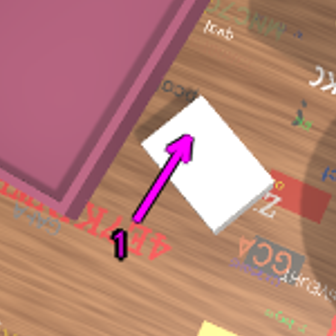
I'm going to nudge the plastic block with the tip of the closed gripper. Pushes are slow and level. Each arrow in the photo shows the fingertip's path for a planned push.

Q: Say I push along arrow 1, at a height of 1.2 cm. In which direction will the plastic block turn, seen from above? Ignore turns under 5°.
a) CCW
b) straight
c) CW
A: c
